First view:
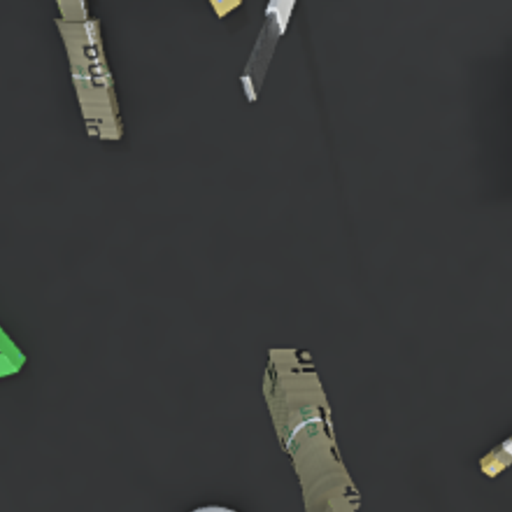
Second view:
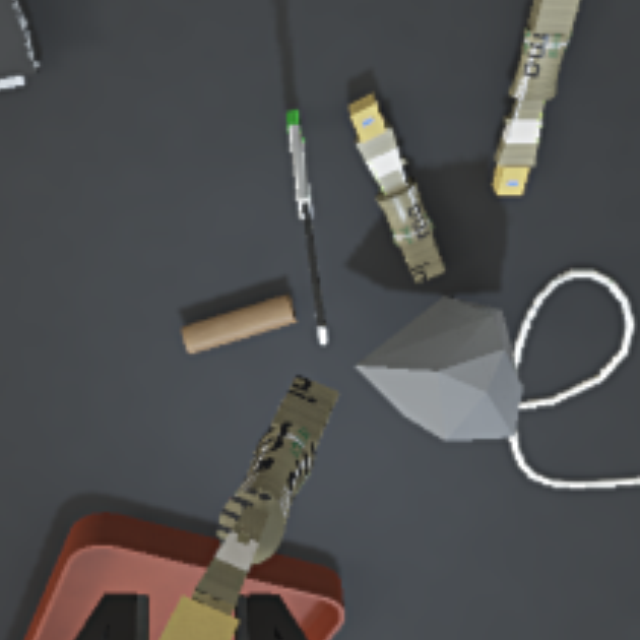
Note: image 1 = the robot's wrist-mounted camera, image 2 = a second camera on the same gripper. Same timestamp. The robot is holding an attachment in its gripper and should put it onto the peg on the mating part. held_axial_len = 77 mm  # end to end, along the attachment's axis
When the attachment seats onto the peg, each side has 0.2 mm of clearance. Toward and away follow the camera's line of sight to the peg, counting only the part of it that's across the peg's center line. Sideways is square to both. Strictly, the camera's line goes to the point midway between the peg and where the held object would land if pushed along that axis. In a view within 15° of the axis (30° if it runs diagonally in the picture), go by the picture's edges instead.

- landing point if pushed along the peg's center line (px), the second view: (286, 216)
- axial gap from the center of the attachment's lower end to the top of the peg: 71 mm
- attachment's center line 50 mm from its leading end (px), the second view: (234, 561)
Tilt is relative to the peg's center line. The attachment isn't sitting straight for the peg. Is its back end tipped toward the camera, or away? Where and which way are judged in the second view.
Toward
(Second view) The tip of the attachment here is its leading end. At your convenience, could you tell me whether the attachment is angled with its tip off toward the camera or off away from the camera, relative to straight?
Away
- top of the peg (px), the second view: (323, 335)
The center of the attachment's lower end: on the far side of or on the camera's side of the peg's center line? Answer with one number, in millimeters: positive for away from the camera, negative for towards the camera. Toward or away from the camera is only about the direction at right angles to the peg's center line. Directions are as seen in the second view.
-38
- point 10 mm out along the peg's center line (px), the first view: (243, 103)
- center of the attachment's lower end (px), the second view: (308, 408)
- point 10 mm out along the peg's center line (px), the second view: (326, 358)
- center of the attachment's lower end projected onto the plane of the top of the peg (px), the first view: (307, 228)
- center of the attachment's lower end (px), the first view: (284, 369)
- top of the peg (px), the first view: (248, 89)
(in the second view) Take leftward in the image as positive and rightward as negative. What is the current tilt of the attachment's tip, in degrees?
-16°
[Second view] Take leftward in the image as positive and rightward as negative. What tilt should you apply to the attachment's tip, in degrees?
16°
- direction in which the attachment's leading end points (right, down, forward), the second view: [0.30, -0.57, 0.76]
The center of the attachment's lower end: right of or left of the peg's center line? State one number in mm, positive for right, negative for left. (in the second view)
-5
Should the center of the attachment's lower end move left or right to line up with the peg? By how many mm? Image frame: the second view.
right, 5 mm
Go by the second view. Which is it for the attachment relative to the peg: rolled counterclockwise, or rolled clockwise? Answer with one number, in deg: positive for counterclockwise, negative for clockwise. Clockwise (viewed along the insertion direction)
-27
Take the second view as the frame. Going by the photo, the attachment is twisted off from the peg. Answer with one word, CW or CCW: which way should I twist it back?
CCW
